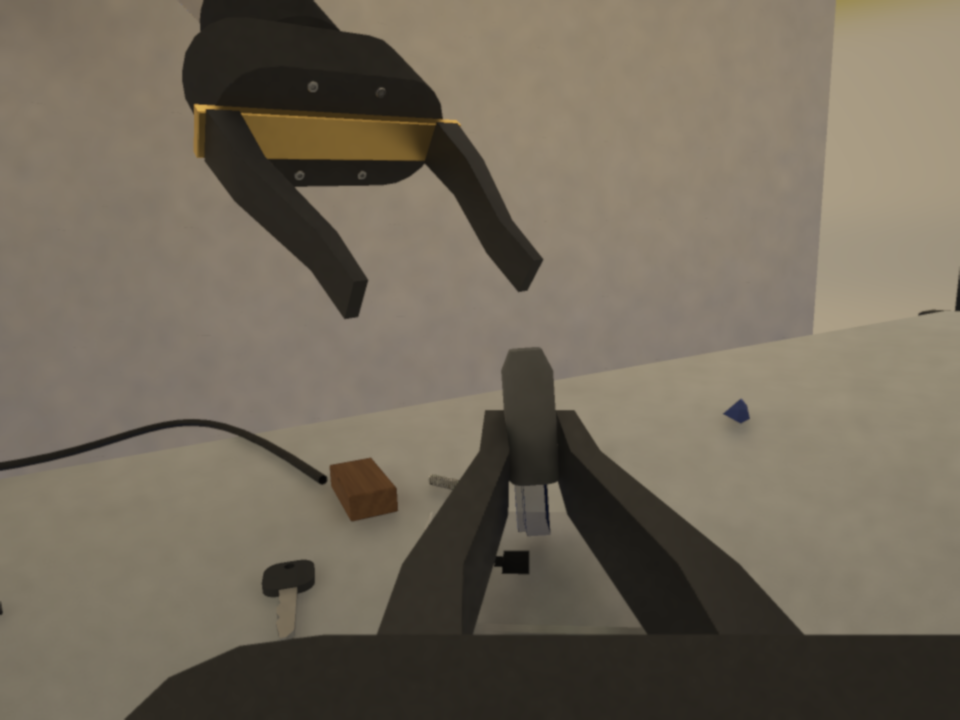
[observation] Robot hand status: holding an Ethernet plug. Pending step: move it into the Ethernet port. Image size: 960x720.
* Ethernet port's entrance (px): (515, 561)
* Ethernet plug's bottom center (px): (536, 528)
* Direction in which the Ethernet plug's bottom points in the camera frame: [0.07, 0.99, 0.09]
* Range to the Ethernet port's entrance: 17.3 cm
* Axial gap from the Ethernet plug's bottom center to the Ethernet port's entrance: 5.0 mm
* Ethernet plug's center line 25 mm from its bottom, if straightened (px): (535, 445)
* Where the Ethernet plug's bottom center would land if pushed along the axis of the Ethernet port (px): (537, 544)

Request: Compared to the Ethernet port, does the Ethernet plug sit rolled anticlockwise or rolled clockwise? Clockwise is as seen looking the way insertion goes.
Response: Anticlockwise

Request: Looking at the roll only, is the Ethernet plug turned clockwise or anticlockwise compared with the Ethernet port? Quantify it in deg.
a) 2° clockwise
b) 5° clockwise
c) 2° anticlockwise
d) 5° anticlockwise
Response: d

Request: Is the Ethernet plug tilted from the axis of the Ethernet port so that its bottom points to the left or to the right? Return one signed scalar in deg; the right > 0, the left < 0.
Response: 3

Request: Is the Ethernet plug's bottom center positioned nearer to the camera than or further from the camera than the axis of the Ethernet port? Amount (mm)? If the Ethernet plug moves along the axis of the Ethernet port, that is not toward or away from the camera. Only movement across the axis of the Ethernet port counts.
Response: 9.7 mm further

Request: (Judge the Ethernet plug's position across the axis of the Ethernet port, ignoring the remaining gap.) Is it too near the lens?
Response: No

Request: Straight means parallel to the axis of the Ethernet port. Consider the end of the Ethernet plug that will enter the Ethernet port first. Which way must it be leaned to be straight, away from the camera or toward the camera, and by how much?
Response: Away from the camera, 5°

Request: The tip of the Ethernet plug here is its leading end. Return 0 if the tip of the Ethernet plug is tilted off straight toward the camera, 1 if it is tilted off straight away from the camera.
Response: 0

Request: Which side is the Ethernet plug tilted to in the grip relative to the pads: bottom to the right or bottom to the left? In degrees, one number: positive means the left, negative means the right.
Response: -4
